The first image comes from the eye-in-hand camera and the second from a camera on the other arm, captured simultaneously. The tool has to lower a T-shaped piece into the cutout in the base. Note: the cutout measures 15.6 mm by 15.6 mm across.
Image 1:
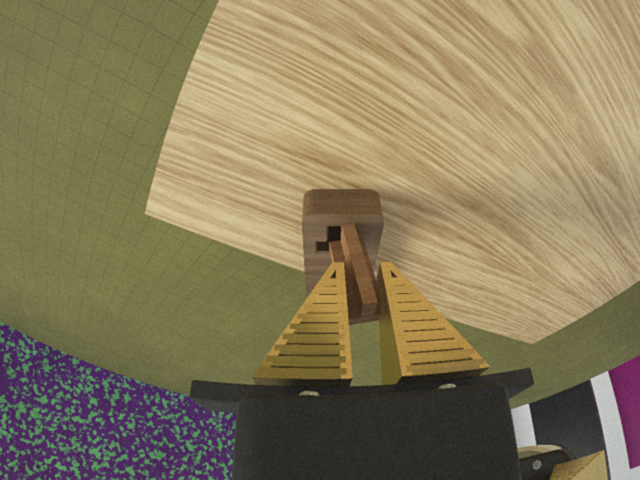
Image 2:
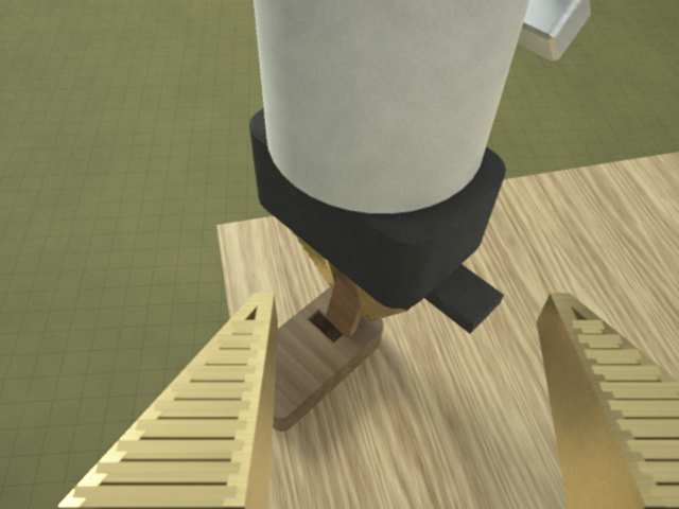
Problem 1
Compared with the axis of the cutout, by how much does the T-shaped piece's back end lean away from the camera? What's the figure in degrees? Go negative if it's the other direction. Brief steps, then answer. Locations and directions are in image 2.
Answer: Tip at (347,318)
20 mm back along its center line: (355,296)
If it were straight, that would be at (349,292)
The difference has a component of 3.7 px closer to the camera
At about 2.06 px/mm, that's 3.7 / 2.06 = 1.8 mm
Its back end leans asin(1.8 / 20) = 5° that way, so its tip points farther from the camera
So: -5
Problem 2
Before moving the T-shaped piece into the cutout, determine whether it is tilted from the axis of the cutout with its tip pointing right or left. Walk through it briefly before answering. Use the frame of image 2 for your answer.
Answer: Tip at (347,318)
20 mm back along its center line: (355,296)
If it were straight, that would be at (349,292)
The difference has a component of 6.2 px right
At about 2.47 px/mm, that's 6.2 / 2.47 = 2.5 mm
Its back end leans asin(2.5 / 20) = 7° that way, so its tip points left
So: Left
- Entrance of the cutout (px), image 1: (336,240)
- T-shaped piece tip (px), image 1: (346,236)
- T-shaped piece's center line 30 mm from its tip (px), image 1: (364,300)
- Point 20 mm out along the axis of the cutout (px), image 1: (337,281)
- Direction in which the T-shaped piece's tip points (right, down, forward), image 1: [-0.15, -0.74, 0.65]
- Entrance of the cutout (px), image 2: (334,319)
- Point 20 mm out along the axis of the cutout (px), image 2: (335,294)
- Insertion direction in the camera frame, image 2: [-0.03, 0.61, 0.79]
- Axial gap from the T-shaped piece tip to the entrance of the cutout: 1.2 mm
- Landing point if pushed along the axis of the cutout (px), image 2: (347,319)
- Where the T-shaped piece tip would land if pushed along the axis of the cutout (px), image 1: (346,233)
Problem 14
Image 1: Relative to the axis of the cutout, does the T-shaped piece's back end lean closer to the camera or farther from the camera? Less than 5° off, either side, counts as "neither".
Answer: neither
